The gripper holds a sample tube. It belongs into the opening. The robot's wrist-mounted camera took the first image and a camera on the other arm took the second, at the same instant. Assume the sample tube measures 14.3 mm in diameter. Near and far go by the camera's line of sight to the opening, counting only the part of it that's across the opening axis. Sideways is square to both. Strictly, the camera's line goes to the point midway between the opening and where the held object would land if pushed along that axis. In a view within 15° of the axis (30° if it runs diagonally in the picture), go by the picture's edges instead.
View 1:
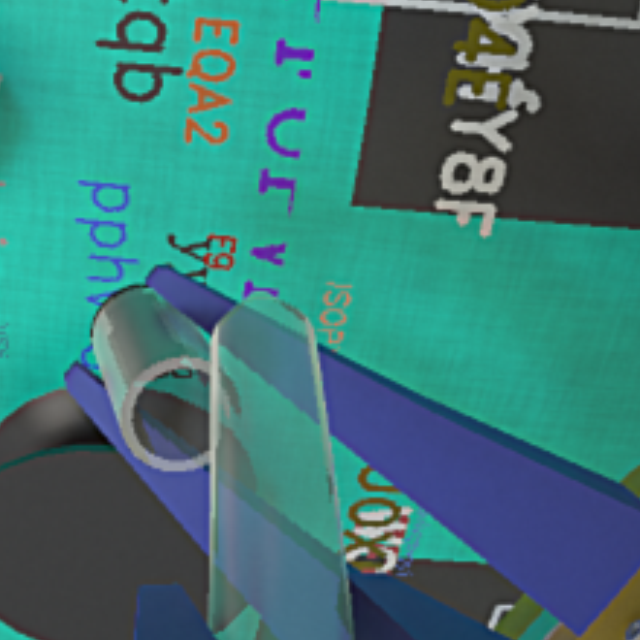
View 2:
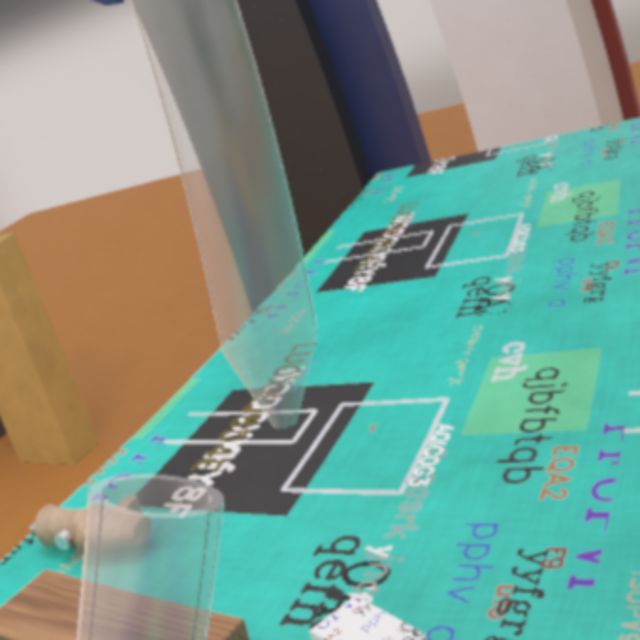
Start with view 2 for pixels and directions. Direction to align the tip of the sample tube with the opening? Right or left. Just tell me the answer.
left
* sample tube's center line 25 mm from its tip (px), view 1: (267, 393)
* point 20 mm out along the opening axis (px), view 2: (166, 348)
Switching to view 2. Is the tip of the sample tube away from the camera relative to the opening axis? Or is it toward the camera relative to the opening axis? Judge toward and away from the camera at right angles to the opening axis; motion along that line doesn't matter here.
away
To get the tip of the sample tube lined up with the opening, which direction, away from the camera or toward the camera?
toward
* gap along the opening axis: 8 mm
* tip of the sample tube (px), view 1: (259, 301)
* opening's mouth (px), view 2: (156, 494)
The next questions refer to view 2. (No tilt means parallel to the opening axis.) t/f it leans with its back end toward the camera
true
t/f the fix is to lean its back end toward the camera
false
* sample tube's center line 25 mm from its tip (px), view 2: (252, 256)
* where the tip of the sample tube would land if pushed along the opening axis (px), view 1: (247, 287)
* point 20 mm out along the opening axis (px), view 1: (204, 464)
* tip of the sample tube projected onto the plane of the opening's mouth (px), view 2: (279, 476)
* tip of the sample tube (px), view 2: (284, 423)
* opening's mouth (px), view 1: (180, 415)
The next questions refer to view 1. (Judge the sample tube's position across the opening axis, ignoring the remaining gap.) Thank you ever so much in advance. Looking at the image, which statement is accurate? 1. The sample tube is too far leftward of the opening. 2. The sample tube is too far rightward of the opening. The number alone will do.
2
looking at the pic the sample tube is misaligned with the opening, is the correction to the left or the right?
to the left
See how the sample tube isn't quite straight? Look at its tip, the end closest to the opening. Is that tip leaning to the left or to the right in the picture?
Right
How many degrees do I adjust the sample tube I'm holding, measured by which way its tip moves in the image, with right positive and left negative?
-10°
